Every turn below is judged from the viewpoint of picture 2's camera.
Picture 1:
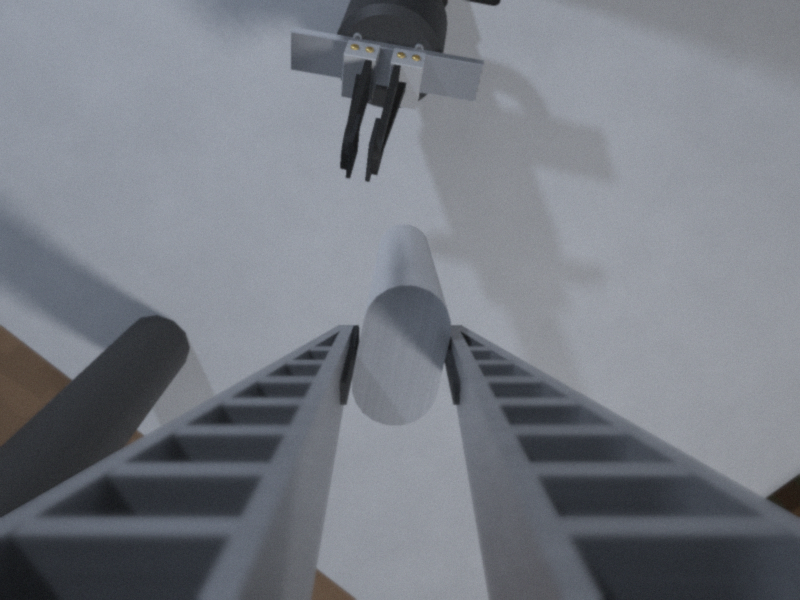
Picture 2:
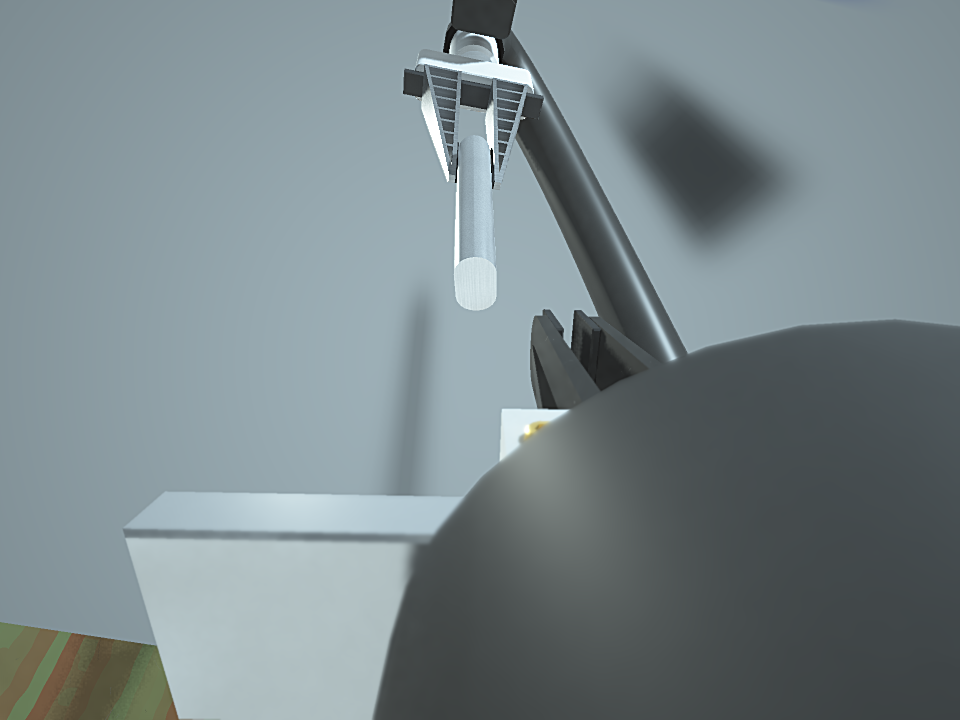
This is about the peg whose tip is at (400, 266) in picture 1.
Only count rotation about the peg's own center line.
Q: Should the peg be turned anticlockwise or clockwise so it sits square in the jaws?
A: clockwise
